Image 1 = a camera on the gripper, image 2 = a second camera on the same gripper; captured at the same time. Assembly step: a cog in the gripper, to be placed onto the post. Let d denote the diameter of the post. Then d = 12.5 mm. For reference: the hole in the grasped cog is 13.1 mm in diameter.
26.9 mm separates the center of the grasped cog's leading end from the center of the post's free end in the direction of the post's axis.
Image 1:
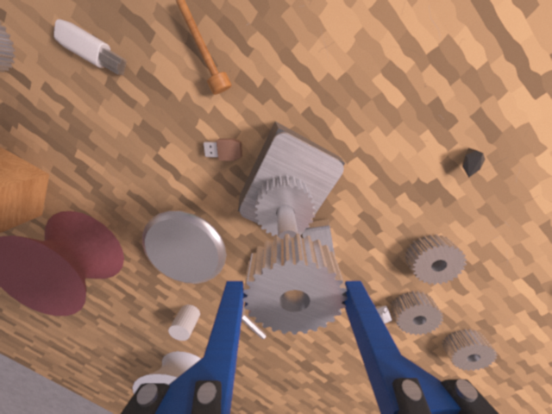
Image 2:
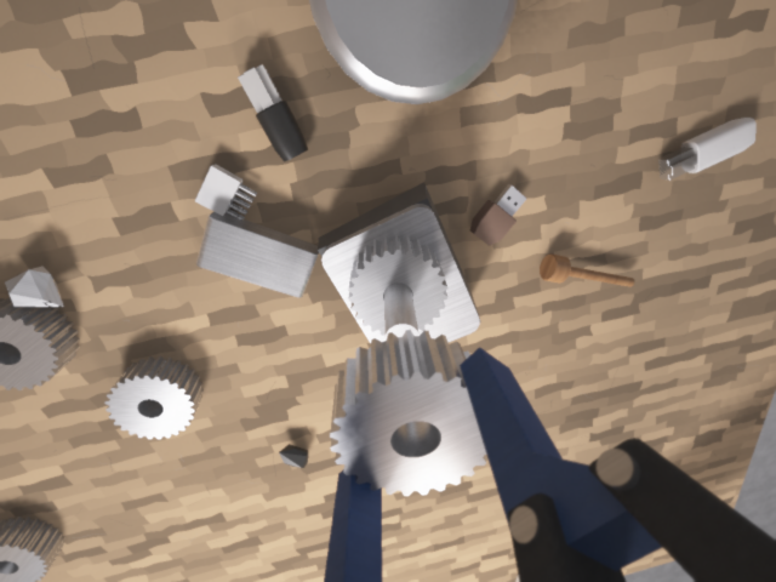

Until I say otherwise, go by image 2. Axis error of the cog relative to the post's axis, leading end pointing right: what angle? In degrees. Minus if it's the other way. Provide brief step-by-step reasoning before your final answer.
Leading end at (408, 391)
10 mm back along its center line: (412, 416)
If it were straight, that would be at (411, 417)
The difference has a component of 1.4 px right
At about 3.63 px/mm, that's 1.4 / 3.63 = 0.4 mm
Its back end leans asin(0.4 / 10) = 2° that way, so its leading end points left
So: -2

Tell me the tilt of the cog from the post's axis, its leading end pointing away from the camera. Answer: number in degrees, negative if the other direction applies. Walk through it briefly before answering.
If it were straight, the cog would be seen about 43° from end-on
It's seen about 42° from end-on
Its back end leans 43 - 42 = 1° towards the camera, so its leading end points away from the camera
So: 1

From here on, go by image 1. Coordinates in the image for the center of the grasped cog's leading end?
(292, 271)

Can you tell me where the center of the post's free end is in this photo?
(288, 239)

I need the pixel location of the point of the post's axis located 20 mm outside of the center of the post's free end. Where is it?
(291, 262)

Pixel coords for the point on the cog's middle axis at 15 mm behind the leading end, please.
(294, 295)

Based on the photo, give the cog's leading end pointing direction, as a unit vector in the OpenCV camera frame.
[0.01, -0.45, 0.89]

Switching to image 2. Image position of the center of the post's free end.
(402, 338)

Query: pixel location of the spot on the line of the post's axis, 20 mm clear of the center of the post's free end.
(406, 375)

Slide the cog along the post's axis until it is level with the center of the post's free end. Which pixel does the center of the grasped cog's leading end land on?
(403, 339)

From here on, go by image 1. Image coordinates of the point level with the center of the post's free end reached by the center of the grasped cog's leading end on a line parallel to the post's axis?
(288, 238)
